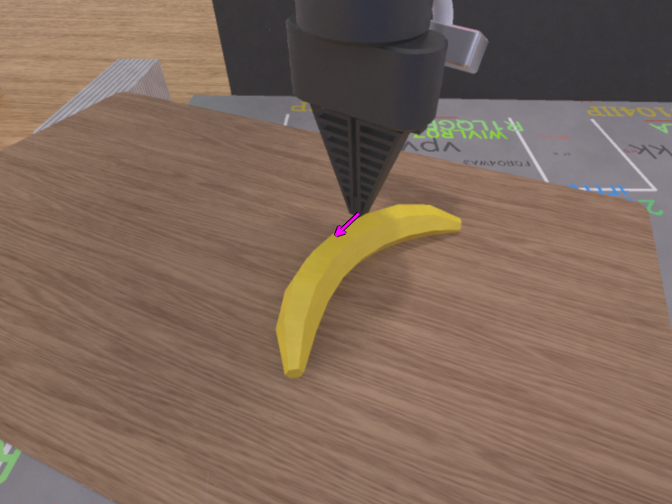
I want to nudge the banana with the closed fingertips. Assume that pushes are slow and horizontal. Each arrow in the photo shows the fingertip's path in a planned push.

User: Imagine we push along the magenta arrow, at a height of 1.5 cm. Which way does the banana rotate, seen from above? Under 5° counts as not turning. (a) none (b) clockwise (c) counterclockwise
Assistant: a
